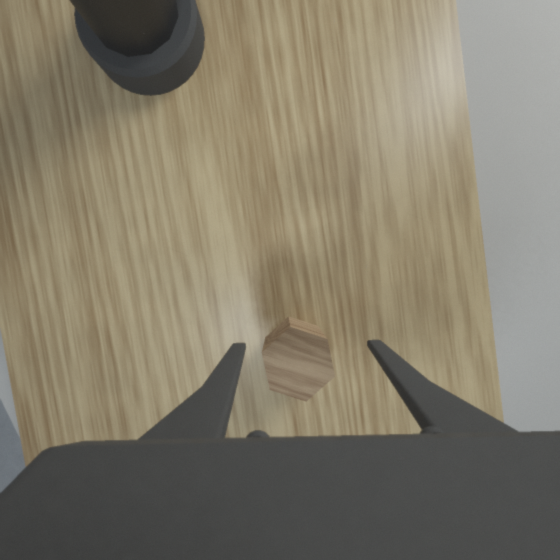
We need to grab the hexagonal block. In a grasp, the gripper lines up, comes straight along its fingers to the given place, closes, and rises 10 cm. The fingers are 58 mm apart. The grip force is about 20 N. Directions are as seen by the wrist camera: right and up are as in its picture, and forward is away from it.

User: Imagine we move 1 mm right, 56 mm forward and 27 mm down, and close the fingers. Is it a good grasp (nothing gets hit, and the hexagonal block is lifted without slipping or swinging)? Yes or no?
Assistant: Yes

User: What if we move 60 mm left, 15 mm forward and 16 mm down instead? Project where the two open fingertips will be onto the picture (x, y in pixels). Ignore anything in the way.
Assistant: (141, 365) and (247, 363)

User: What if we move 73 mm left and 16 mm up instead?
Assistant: (94, 311) and (214, 309)

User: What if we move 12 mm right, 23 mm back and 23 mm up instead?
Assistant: (268, 302) and (423, 298)

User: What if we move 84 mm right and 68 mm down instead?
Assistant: (420, 486) and (540, 483)

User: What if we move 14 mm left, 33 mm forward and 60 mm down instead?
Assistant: (232, 424) and (324, 422)

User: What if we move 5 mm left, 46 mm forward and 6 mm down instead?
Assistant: (249, 334) and (334, 332)

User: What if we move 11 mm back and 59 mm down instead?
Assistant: (242, 489) and (376, 487)

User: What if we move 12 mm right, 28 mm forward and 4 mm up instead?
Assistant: (272, 326) and (368, 323)
